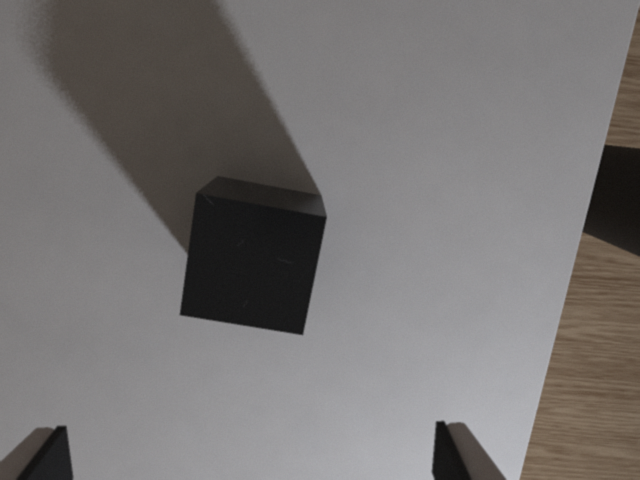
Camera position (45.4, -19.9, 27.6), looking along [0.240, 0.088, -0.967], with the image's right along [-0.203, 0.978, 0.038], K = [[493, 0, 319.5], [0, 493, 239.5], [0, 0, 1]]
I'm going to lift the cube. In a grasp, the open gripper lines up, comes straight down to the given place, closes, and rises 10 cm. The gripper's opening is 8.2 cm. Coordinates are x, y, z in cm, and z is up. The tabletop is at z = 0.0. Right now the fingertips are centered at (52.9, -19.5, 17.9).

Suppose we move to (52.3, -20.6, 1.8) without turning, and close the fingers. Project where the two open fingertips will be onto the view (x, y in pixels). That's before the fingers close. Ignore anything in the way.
(184, 238) and (337, 238)

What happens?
It's held firmly, and lifts cleanly.

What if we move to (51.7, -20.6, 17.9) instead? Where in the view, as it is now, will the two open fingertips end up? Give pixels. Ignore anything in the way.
(22, 395) and (398, 391)

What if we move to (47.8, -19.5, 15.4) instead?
(132, 211) and (459, 213)
